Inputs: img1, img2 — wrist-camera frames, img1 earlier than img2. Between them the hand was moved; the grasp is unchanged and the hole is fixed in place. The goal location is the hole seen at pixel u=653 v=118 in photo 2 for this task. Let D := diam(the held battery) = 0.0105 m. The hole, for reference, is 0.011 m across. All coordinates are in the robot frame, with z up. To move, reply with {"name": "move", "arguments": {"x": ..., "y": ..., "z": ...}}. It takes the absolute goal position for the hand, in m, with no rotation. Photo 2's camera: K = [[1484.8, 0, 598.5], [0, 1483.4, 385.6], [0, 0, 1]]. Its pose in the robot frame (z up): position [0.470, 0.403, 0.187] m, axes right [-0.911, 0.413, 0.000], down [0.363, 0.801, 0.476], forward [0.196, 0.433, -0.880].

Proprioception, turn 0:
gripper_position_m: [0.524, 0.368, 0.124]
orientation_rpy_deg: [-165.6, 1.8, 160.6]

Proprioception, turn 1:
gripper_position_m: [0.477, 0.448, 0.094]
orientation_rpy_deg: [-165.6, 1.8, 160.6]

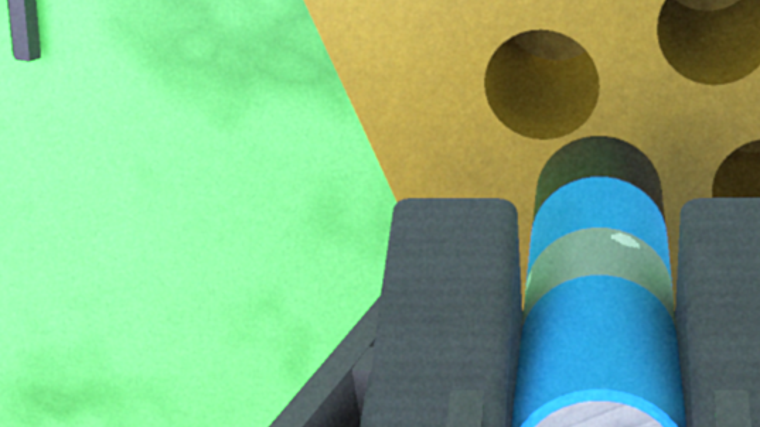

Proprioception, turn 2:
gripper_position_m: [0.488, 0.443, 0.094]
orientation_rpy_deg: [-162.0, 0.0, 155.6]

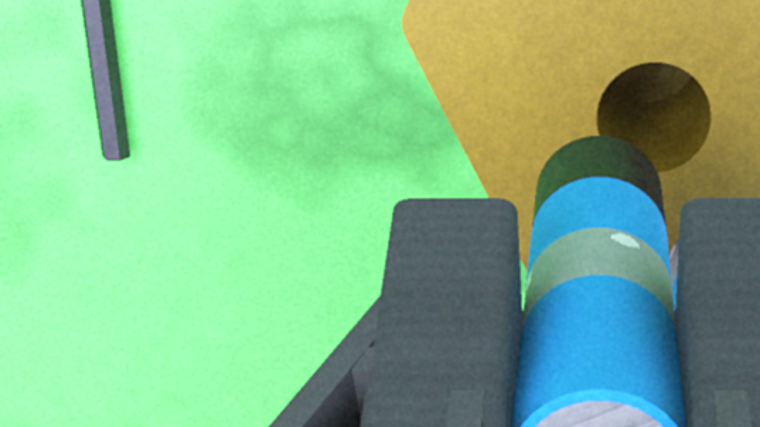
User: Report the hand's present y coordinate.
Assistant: 0.443
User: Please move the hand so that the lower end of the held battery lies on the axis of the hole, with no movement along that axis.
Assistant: {"name": "move", "arguments": {"x": 0.483, "y": 0.445, "z": 0.094}}
